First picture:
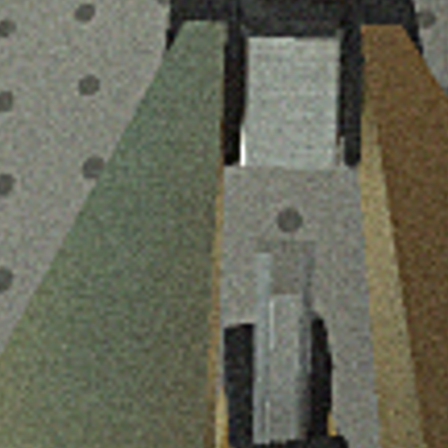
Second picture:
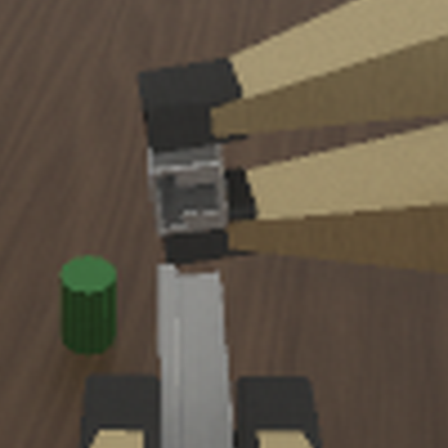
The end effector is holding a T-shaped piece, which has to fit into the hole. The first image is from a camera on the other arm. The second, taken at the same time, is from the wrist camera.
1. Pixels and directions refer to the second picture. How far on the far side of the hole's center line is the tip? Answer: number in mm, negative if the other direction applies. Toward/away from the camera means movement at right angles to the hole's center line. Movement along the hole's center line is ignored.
0.0
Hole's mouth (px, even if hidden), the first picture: (289, 129)
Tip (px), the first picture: (285, 266)
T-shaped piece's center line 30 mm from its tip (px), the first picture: (282, 398)
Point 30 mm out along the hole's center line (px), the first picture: (285, 277)
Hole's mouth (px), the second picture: (188, 200)
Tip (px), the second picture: (192, 287)
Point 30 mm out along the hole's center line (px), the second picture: (192, 296)
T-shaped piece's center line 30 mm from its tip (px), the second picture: (198, 412)
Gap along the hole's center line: 27.4 mm
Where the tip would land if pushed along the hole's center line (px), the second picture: (188, 199)
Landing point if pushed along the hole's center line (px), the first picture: (288, 129)
